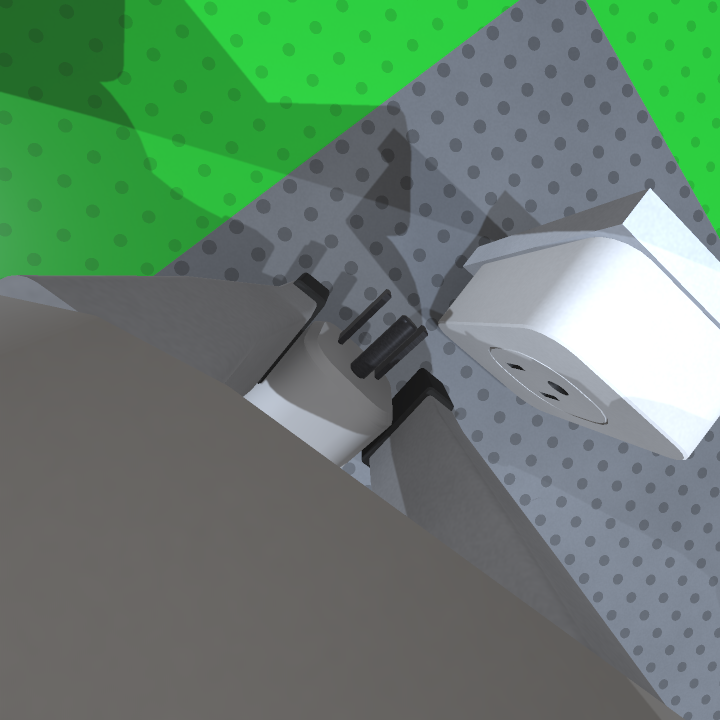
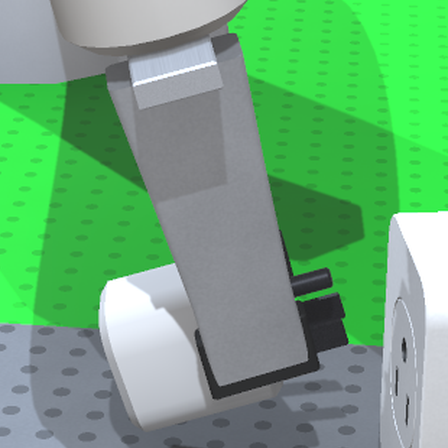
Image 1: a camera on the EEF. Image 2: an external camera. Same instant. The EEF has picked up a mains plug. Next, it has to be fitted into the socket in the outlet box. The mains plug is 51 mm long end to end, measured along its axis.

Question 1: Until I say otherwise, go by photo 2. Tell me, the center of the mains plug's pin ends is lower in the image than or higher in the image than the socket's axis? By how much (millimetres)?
17 mm higher

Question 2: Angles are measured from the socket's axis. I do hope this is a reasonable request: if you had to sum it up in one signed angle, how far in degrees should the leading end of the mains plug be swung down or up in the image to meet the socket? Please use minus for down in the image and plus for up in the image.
-12°

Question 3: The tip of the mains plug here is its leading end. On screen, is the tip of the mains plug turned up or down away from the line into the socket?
up

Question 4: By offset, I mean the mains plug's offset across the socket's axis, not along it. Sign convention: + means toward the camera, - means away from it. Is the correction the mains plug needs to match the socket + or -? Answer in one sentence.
The correction is +.

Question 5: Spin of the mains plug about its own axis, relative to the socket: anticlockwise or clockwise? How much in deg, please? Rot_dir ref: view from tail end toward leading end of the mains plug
0°

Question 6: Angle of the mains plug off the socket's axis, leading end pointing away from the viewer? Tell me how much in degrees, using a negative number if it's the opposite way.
-13
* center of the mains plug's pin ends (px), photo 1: x=409, y=315
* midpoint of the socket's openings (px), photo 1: x=543, y=384
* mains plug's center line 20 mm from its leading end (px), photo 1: x=348, y=372
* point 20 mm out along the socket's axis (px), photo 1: x=494, y=448
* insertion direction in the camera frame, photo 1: [0.62, -0.79, 0.03]
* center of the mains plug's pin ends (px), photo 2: x=337, y=298
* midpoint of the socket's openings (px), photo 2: x=403, y=374
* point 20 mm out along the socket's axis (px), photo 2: x=309, y=379
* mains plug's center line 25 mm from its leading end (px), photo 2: x=231, y=327
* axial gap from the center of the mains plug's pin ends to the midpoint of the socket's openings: 8 mm
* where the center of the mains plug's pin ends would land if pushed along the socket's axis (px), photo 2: x=374, y=297
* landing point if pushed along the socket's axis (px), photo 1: x=431, y=287

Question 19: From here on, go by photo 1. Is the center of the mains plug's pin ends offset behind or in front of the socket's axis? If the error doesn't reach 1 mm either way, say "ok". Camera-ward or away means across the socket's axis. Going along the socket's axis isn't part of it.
in front

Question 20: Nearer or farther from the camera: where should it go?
farther

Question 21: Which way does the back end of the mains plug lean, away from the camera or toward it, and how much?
Away from the camera, 14 degrees.

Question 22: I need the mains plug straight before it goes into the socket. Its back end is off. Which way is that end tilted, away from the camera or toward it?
Away from the camera.
